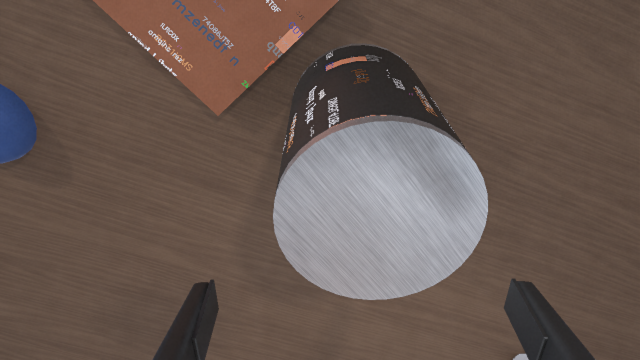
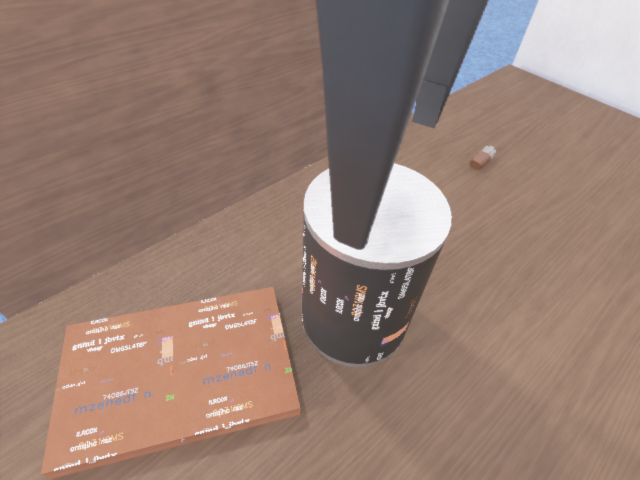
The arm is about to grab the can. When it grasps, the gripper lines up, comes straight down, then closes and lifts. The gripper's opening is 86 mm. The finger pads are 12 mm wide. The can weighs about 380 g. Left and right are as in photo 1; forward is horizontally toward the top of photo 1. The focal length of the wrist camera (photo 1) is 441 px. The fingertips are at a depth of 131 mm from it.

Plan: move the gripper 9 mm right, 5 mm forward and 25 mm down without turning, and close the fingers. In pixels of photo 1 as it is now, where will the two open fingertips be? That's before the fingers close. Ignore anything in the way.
[255, 229] and [508, 228]

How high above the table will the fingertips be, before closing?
114 mm

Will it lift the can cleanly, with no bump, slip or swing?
No

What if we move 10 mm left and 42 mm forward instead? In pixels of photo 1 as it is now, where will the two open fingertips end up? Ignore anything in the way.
[158, 167] and [502, 165]

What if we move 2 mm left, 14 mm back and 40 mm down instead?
[237, 247] and [458, 246]

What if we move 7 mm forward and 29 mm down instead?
[231, 220] and [480, 219]
